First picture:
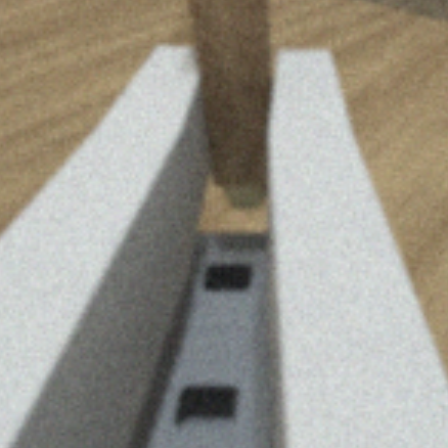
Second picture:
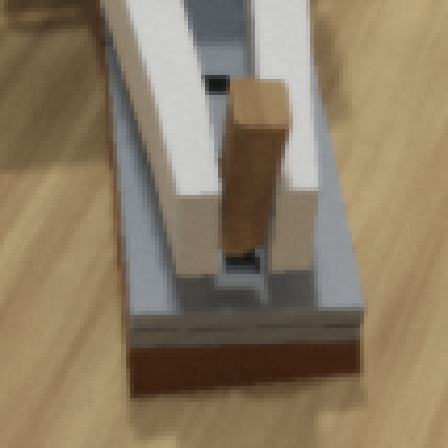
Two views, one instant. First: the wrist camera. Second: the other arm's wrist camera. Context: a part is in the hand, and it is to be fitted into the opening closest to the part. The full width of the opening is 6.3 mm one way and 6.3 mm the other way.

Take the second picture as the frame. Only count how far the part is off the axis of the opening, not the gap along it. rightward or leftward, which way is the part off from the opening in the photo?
leftward

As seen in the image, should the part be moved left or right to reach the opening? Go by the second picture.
Right

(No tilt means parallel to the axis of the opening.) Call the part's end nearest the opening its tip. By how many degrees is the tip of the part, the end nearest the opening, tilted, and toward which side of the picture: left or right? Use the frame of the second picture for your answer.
3° to the left

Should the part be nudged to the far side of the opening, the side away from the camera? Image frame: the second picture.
Yes
